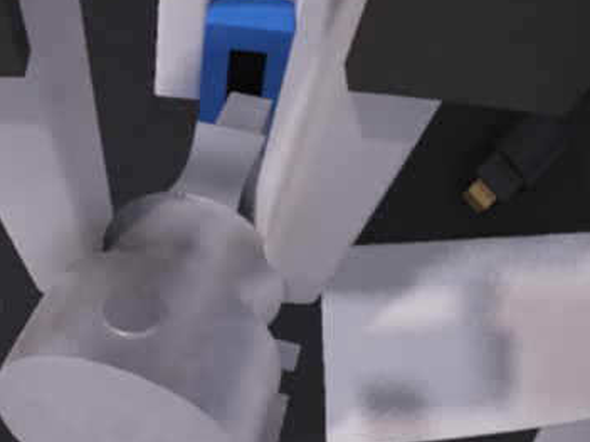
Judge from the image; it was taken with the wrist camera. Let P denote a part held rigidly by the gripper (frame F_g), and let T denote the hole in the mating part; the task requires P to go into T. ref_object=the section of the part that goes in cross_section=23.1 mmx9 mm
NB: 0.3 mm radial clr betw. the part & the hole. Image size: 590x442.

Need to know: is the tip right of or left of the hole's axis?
right

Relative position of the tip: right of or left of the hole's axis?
right

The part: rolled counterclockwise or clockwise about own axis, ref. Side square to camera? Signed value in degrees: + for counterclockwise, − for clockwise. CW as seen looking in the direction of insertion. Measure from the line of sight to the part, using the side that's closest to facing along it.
12

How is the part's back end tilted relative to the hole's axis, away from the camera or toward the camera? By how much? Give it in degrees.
toward, 1°

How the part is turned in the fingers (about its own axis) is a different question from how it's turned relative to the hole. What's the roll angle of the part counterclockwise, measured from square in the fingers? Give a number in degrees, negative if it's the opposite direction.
0

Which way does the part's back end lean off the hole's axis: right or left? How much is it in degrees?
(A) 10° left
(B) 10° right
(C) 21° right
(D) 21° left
A

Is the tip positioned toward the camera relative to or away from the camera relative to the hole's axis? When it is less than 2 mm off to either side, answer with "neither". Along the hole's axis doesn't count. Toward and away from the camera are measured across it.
toward

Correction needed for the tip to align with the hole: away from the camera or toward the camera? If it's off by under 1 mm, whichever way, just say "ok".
away
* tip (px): (247, 137)
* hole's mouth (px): (244, 90)
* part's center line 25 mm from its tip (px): (218, 207)
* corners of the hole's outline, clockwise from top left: (229, 48), (267, 52), (257, 129), (222, 125)
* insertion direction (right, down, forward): [0.11, -0.71, 0.70]
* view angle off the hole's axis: 31°
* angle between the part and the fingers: 70°
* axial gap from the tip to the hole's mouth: 24.6 mm
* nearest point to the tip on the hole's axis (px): (238, 146)
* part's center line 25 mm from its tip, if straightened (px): (240, 213)
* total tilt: 10°
